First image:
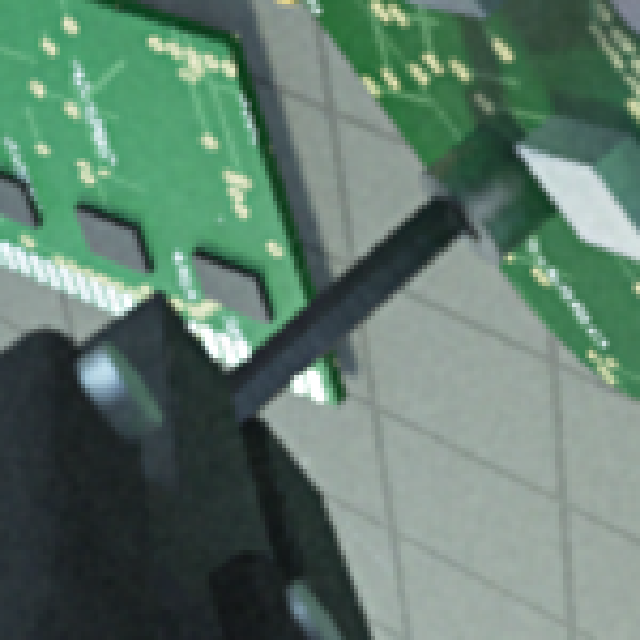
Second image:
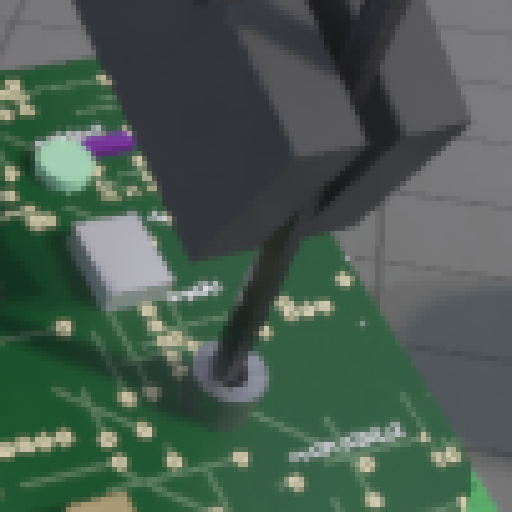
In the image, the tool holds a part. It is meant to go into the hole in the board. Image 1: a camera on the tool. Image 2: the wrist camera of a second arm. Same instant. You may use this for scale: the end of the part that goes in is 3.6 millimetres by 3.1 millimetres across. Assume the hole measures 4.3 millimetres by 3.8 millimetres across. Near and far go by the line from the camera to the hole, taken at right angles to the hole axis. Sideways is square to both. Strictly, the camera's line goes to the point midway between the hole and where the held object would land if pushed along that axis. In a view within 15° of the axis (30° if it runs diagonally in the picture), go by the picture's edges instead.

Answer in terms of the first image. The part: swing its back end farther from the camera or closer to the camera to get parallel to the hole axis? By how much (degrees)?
2° farther

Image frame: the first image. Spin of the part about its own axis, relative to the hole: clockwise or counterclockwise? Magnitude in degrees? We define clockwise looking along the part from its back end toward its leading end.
Hard to tell from this view: probably between 27° clockwise and 7° counterclockwise. I'd look again from closer, or from another side.

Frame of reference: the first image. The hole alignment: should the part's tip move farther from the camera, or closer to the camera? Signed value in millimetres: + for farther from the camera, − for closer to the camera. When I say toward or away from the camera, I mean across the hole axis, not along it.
0
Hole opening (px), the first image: (459, 219)
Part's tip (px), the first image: (451, 213)
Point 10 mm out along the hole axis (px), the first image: (348, 314)
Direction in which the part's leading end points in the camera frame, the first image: [0.77, -0.62, 0.17]
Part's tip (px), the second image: (224, 370)
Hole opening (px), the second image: (229, 370)
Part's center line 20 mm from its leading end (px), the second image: (280, 241)
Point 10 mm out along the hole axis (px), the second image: (259, 311)
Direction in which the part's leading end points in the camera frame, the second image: [-0.18, 0.61, 0.77]
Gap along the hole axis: 0 mm
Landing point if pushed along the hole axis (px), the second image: (223, 371)
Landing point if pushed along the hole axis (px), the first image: (453, 211)
